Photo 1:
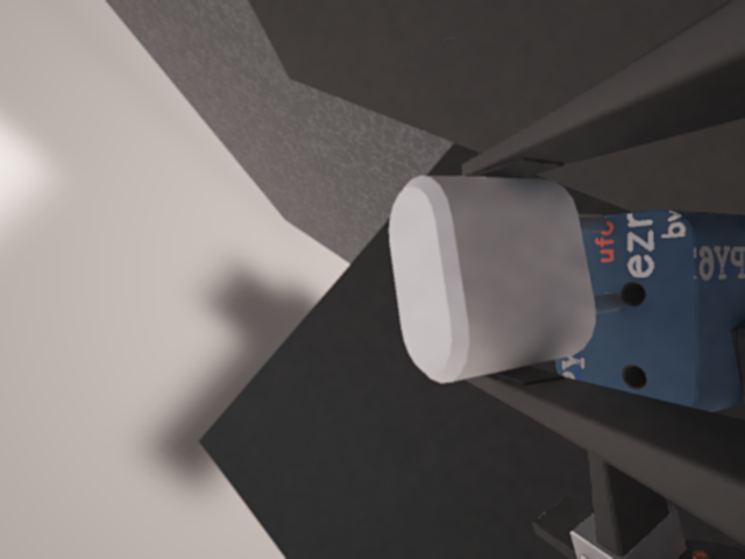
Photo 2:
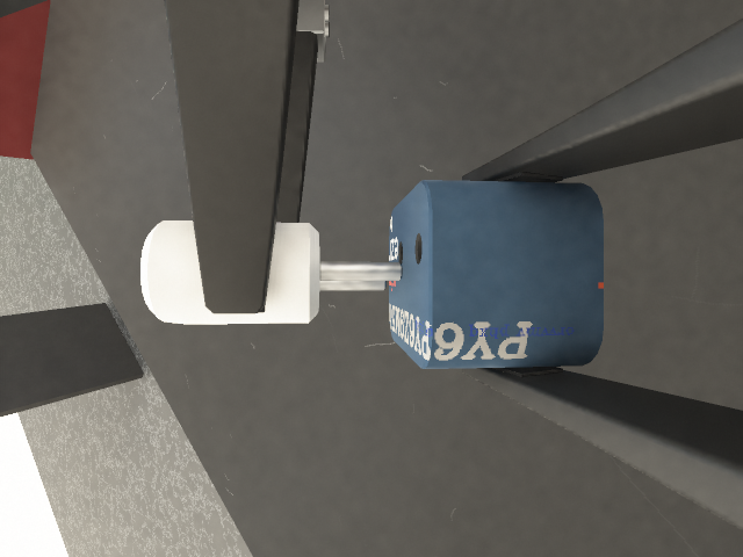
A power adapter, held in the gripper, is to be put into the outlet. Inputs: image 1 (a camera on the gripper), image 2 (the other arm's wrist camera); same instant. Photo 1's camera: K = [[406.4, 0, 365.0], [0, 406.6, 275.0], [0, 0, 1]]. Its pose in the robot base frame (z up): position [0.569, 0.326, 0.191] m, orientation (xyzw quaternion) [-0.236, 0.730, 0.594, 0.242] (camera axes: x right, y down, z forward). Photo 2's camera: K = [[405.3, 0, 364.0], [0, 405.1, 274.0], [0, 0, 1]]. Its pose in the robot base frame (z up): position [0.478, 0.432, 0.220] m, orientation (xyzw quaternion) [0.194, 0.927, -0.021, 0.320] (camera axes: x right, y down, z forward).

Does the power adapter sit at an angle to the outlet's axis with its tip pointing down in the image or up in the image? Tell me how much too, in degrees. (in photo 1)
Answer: 3° up

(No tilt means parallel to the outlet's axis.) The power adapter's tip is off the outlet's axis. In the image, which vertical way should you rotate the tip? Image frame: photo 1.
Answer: Down

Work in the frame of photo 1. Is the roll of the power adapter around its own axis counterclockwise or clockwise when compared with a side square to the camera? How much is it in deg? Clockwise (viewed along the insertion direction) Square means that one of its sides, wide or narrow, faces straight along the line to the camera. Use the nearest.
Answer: 5° counterclockwise

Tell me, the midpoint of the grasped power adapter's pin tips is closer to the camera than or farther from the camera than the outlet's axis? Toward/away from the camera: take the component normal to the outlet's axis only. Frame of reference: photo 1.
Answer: Farther

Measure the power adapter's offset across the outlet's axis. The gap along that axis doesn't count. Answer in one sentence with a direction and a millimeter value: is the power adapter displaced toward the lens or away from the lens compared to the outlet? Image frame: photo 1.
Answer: It is displaced 3.6 mm away from the lens.

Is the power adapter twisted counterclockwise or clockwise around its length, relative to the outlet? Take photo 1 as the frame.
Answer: Counterclockwise

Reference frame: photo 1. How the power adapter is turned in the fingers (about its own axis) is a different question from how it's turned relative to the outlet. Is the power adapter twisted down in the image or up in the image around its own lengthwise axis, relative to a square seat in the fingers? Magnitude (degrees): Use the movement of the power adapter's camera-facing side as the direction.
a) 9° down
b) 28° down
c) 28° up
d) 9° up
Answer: d

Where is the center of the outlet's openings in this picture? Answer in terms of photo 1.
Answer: [633, 335]

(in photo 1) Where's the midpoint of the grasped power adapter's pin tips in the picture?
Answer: [607, 262]

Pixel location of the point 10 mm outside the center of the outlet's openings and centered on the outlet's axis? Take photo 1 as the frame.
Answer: [603, 339]

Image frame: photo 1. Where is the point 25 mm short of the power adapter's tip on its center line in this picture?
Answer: [529, 269]

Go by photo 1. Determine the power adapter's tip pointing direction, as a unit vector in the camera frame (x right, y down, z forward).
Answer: [0.91, -0.07, 0.40]

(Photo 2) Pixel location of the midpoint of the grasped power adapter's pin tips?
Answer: [392, 277]

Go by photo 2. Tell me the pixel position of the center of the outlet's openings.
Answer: [408, 251]

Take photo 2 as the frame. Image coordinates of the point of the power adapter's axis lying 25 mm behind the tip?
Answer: [292, 277]

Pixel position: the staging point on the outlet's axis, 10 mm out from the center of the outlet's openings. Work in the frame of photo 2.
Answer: [361, 251]

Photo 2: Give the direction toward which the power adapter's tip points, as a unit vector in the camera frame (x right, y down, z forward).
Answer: [0.99, 0.00, 0.14]

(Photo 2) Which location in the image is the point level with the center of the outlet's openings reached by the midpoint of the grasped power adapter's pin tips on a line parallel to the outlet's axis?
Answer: [395, 277]

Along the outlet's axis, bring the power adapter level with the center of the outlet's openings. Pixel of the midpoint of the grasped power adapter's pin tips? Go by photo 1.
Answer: [609, 262]
